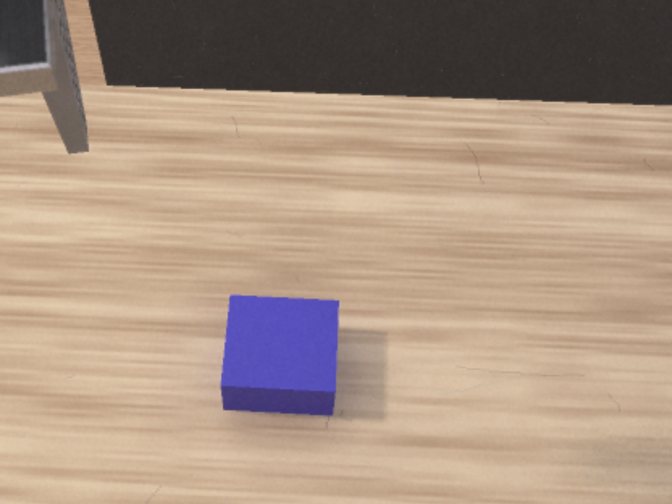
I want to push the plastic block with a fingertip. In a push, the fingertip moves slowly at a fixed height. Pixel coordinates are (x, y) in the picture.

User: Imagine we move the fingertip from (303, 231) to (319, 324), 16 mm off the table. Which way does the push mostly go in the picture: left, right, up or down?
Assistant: down

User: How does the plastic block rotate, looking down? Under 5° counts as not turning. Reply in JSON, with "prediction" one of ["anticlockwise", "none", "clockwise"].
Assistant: {"prediction": "clockwise"}
